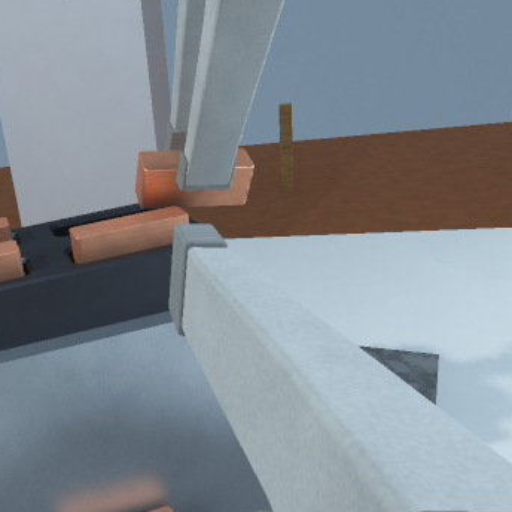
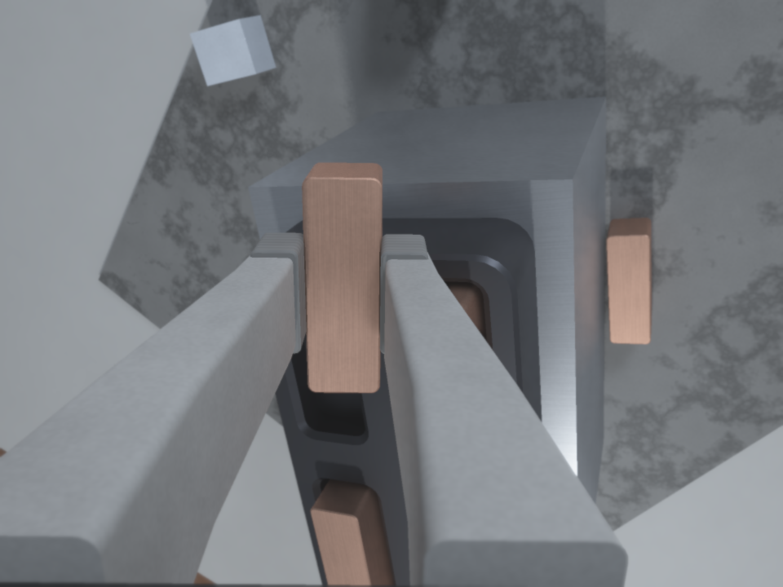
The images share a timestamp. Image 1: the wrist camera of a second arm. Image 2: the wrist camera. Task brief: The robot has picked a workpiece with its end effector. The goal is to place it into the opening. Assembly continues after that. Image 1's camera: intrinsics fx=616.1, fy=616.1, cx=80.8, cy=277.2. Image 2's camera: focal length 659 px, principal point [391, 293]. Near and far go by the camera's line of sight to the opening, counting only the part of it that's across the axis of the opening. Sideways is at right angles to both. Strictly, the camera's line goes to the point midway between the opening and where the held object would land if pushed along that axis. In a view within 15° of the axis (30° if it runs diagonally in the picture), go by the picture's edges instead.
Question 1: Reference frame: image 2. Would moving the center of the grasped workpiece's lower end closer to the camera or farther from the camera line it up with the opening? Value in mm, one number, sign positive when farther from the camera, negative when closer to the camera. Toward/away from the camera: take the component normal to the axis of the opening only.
40
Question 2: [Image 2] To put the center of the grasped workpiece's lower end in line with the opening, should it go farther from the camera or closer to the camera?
farther
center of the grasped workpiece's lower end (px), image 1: [189, 197]
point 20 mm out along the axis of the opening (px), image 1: [102, 181]
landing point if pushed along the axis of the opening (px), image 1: [191, 214]
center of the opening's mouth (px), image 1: [107, 219]
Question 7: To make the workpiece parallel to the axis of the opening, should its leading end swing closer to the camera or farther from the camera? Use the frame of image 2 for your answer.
closer
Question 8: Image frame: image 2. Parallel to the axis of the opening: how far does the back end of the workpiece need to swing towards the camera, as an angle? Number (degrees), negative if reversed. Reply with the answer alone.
-19
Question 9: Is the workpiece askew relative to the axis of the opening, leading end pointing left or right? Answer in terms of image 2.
left
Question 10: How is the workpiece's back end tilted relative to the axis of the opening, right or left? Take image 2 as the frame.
right
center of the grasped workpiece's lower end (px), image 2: [348, 264]
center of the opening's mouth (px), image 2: [318, 363]
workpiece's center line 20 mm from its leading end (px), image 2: [343, 290]
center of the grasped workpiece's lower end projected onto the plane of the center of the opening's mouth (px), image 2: [361, 250]
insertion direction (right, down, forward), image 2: [0.35, -0.44, 0.83]
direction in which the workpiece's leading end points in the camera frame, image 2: [0.00, -0.34, 0.94]
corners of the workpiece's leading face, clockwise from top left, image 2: [312, 162], [382, 163], [380, 355], [317, 355]
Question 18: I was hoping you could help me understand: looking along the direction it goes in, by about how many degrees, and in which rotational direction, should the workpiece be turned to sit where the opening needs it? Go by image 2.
7° counterclockwise
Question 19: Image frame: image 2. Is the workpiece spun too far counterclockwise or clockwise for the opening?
Clockwise
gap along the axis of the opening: 9 mm
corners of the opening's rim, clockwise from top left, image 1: [51, 225], [153, 203], [166, 213], [58, 236]
